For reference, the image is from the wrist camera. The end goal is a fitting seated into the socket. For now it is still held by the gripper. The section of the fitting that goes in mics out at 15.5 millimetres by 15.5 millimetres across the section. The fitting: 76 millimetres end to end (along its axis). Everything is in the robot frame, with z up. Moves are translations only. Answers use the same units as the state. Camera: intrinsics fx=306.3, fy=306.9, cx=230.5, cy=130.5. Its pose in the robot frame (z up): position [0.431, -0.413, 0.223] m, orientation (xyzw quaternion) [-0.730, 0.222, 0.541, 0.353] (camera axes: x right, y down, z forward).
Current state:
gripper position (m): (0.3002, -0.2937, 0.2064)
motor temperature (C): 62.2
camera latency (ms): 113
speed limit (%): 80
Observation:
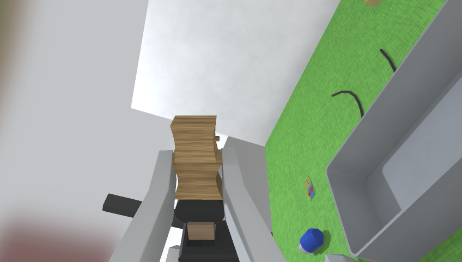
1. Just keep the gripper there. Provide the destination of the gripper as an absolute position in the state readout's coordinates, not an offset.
(0.3002, -0.2937, 0.2064)
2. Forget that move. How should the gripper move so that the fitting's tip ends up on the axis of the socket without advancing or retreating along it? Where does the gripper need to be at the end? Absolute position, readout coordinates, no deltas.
(0.2996, -0.2935, 0.2080)
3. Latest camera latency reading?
113 ms
